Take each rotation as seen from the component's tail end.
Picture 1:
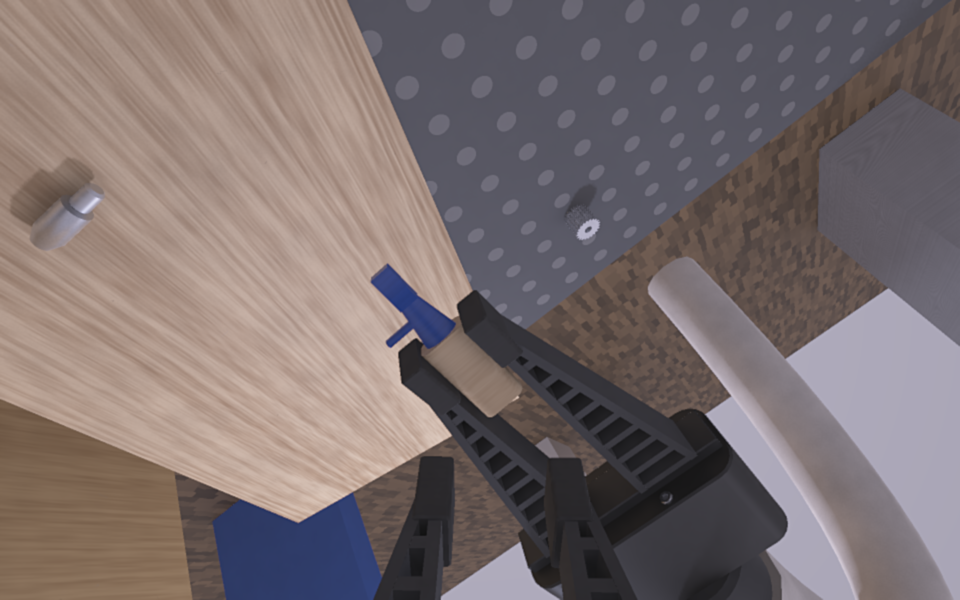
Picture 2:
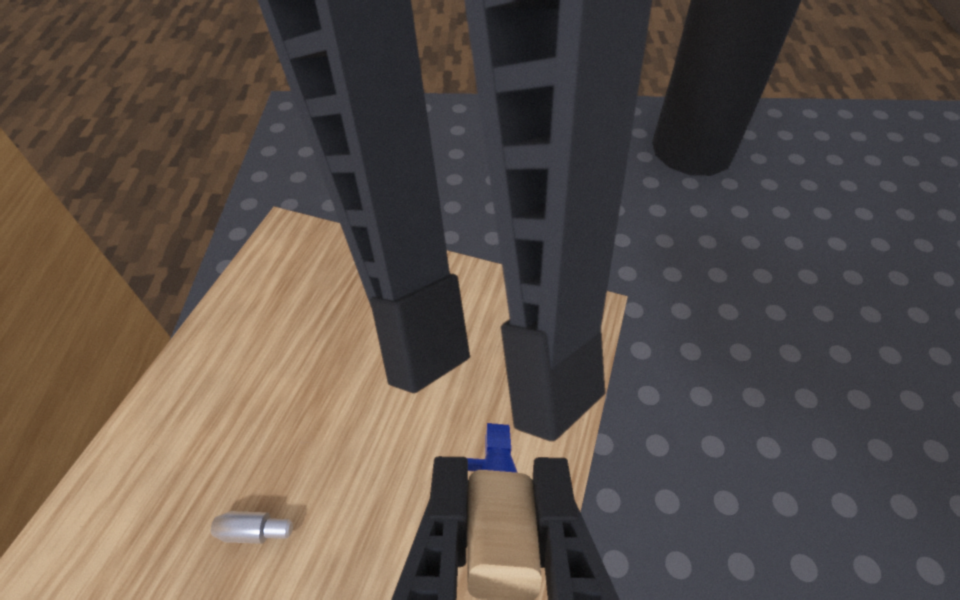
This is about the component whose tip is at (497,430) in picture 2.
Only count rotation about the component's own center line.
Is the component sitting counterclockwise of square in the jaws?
no
